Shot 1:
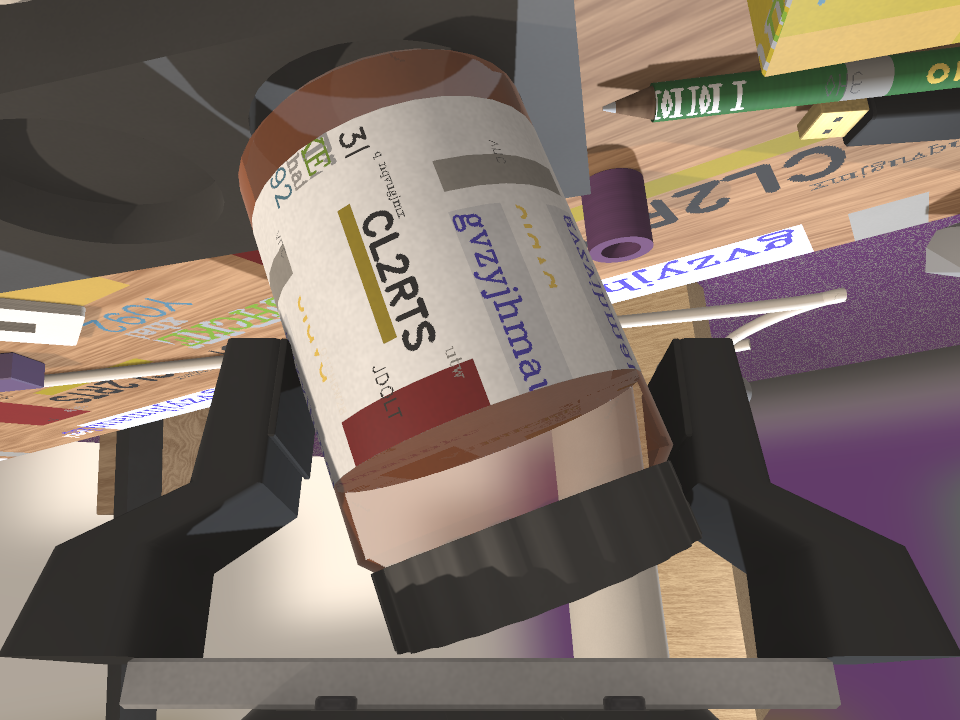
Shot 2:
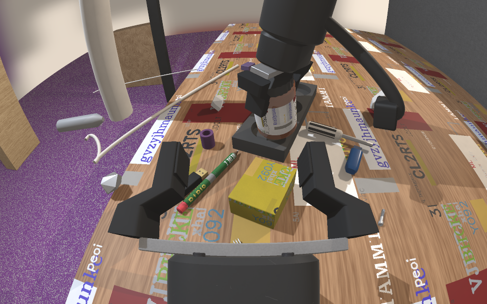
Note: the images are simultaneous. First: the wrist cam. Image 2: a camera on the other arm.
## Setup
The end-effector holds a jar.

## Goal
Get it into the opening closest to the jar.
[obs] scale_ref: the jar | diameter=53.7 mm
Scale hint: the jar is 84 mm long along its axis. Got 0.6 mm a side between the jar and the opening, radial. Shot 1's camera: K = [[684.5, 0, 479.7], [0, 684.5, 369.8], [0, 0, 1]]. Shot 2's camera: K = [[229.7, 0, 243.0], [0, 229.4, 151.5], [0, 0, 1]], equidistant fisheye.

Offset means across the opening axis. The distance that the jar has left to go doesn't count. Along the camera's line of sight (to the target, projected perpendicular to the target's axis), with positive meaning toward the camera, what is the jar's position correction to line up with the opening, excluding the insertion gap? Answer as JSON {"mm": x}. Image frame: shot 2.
{"mm": -3.8}
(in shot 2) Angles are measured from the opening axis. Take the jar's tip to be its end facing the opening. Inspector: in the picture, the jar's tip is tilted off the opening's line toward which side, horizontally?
Right
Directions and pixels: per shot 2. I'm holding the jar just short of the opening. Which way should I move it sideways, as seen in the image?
Left.
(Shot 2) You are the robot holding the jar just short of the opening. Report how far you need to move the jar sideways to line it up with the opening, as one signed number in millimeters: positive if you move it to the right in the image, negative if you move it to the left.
-8.4 mm
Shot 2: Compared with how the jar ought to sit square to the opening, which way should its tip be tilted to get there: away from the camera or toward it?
Toward it
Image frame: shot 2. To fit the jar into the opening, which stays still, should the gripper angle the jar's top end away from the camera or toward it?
Angle the top end 14 degrees away from the camera.
